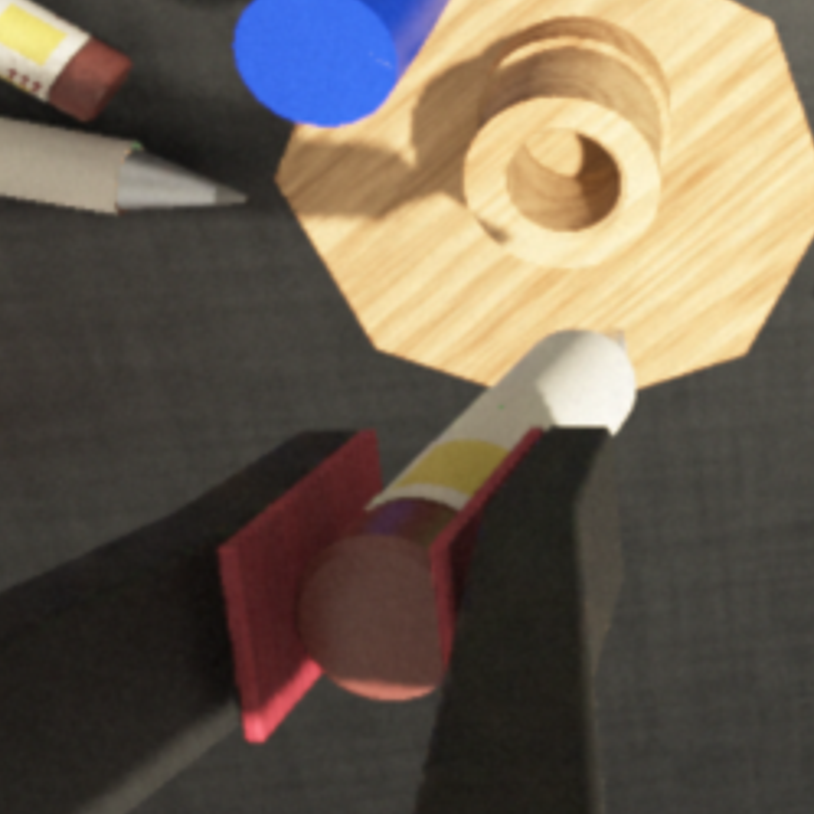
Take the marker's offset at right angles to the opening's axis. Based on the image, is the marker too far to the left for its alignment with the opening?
No
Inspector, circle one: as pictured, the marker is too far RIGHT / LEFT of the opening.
Right
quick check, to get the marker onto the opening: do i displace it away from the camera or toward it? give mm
away from the camera, 3.9 mm
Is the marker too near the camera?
Yes
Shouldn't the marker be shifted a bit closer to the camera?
No
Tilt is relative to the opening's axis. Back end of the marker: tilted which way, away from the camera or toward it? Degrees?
Toward the camera, 13.5°
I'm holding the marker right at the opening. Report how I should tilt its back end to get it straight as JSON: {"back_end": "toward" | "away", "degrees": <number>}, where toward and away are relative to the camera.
{"back_end": "away", "degrees": 13.5}
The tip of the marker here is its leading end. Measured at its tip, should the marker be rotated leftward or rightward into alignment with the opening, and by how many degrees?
Leftward, 13.3°
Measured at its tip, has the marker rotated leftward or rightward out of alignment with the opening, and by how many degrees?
Rightward, 13.3°
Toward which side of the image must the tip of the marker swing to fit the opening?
Left
